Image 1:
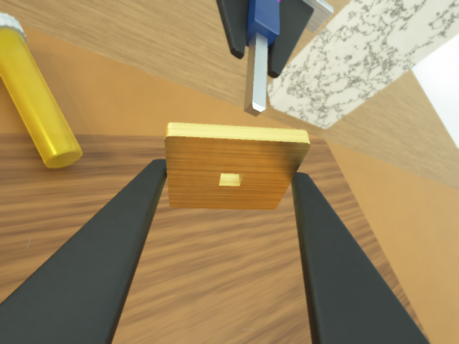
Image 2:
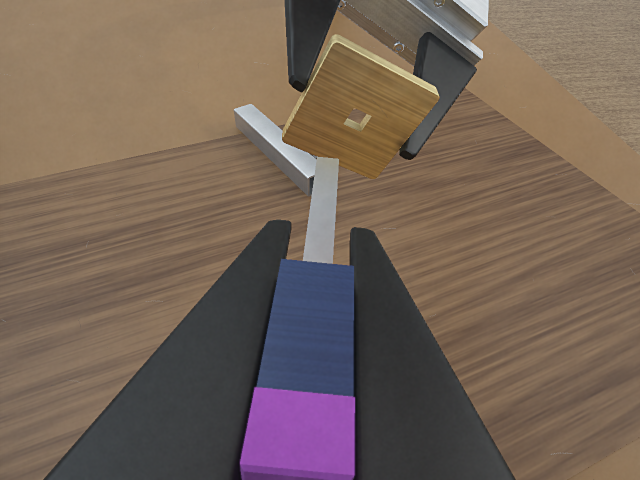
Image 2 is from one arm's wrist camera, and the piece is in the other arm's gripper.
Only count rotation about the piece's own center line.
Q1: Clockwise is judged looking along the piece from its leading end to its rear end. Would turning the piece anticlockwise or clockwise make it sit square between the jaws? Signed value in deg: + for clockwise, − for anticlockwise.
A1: 4

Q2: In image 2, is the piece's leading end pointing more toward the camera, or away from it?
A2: Toward
